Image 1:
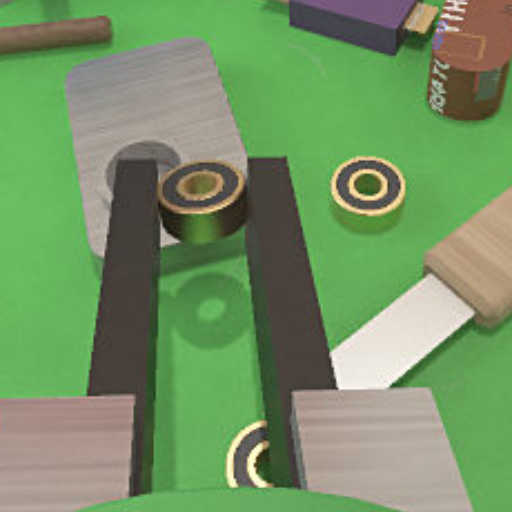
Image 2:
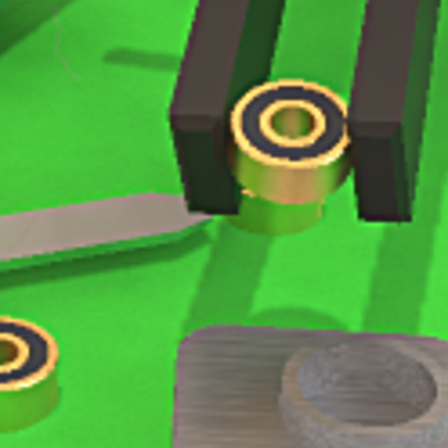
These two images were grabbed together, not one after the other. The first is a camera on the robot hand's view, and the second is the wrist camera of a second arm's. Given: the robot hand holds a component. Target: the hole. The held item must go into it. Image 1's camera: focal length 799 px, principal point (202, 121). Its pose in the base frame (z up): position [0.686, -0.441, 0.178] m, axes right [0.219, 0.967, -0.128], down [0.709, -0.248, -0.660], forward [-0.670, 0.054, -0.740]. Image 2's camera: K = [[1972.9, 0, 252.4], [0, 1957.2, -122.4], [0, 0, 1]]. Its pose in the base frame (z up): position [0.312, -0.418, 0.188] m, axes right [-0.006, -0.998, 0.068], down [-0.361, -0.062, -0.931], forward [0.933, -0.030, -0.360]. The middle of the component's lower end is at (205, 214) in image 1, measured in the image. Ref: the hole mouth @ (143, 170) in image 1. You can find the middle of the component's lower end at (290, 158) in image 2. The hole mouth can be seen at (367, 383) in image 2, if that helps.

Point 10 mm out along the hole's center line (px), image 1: (136, 146)
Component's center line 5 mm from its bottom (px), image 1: (202, 195)
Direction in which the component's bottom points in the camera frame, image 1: [0.14, 0.85, 0.51]
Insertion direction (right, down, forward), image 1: [0.13, 0.66, 0.74]
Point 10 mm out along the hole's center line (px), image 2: (374, 325)
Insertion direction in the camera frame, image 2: [-0.07, 0.93, 0.36]
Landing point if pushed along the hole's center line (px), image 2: (282, 260)
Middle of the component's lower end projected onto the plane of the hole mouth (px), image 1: (215, 260)
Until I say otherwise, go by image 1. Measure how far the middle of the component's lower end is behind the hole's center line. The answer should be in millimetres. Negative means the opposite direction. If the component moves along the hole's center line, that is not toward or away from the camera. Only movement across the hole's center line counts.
-31.9
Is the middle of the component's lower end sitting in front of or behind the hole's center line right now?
In front
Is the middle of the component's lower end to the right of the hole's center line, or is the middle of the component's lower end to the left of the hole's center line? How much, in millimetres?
Right, 11.6 mm
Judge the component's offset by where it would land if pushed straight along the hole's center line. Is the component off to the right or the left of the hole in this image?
The right
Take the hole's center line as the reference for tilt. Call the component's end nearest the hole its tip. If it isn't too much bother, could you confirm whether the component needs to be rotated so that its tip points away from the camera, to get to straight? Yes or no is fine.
Yes
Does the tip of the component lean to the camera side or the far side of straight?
It leans to the camera side, by 17°.
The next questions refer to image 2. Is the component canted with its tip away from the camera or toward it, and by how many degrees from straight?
Tip away from the camera, 17°
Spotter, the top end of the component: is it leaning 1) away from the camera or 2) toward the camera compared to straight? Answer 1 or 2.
2
